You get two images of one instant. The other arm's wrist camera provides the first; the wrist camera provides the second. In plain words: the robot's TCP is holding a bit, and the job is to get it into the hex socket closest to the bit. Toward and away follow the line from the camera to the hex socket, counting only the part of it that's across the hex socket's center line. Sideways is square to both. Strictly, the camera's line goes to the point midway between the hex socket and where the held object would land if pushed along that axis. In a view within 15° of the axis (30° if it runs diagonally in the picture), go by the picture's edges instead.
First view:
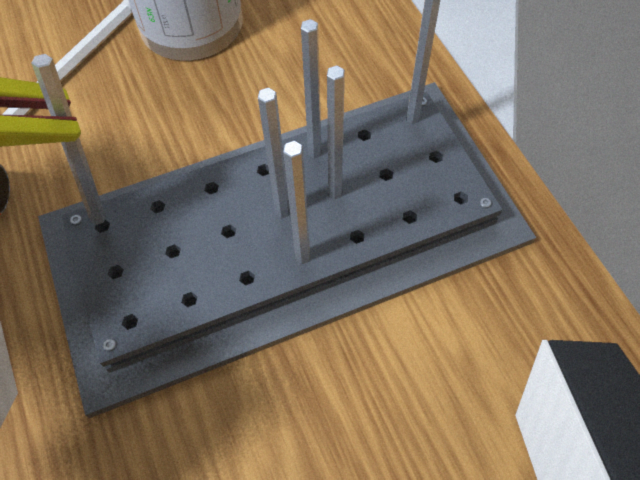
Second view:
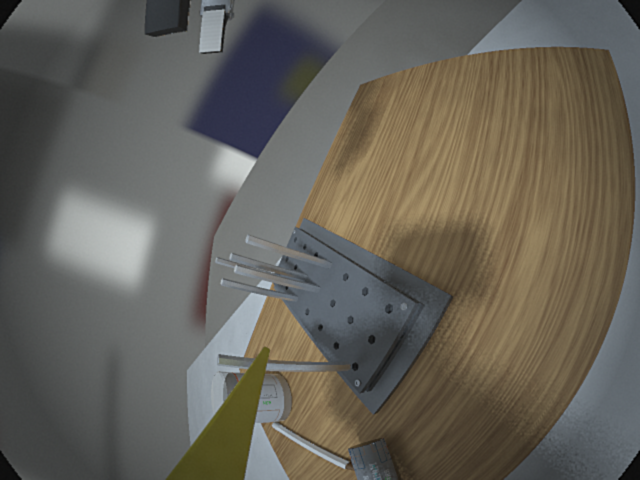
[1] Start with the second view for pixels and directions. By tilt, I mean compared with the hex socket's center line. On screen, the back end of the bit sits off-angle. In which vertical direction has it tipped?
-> Up
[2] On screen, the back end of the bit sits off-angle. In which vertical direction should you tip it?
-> Down
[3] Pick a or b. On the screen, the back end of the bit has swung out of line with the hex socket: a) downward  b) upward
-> b
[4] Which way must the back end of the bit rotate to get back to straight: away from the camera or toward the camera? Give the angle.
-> Toward the camera, 8°
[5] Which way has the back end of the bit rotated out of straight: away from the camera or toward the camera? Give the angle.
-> Away from the camera, 8°
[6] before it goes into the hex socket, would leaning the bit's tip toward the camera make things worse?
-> yes
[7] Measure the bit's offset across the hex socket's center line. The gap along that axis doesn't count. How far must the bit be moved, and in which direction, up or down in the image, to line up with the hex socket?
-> 0.7 mm down
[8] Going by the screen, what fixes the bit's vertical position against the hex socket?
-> Bring it lower
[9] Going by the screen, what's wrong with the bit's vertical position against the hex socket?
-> It's high
